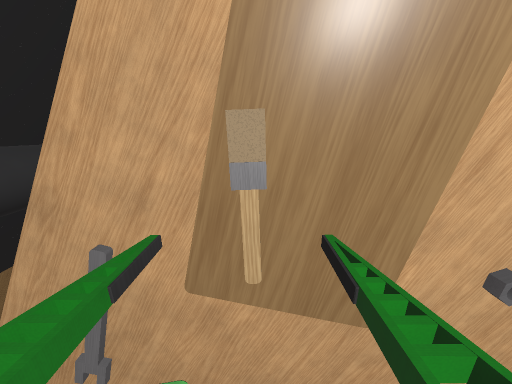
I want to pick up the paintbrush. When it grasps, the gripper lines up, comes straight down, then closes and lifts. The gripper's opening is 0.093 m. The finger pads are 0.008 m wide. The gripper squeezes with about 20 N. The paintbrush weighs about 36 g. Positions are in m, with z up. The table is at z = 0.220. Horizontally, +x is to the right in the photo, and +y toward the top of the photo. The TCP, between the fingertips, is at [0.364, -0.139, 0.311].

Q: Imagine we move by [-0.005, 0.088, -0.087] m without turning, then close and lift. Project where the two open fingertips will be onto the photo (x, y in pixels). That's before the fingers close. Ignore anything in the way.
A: [189, 100] and [294, 99]

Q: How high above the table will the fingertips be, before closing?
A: 0.004 m

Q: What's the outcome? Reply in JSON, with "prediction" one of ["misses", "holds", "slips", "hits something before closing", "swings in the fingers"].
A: {"prediction": "misses"}
